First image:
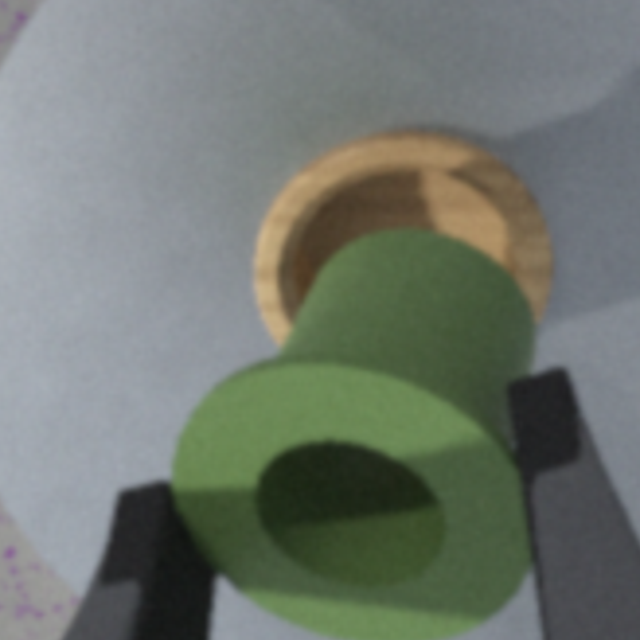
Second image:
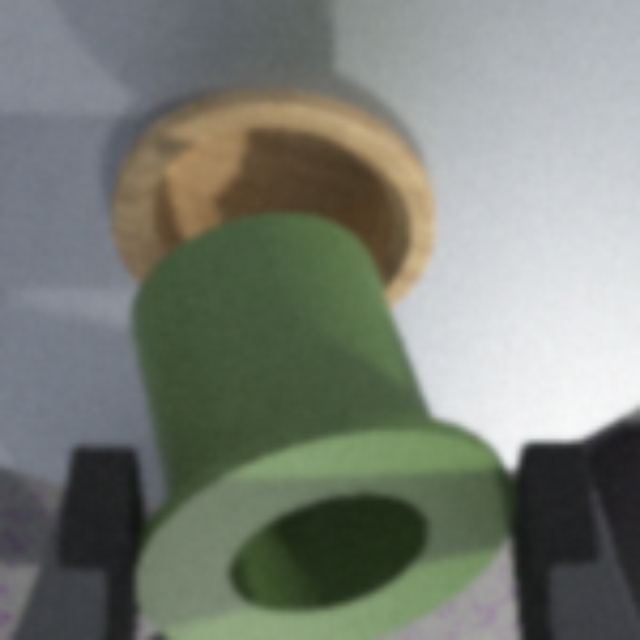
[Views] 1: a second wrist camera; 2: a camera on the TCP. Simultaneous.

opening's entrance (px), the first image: (405, 278)
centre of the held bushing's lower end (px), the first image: (421, 329)
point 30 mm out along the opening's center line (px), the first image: (421, 414)
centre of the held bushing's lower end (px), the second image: (254, 306)
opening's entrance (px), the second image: (271, 233)
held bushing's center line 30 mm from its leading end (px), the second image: (322, 530)
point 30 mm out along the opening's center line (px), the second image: (252, 439)
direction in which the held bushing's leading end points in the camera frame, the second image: [-0.16, -0.58, 0.80]
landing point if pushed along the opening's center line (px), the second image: (261, 229)
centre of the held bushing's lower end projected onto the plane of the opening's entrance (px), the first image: (415, 280)
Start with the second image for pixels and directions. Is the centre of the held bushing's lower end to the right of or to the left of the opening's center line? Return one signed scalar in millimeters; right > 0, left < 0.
-1
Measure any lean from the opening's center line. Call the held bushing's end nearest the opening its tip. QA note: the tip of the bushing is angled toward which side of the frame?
Left
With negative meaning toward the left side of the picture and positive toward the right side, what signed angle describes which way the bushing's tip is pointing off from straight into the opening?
-16.4°
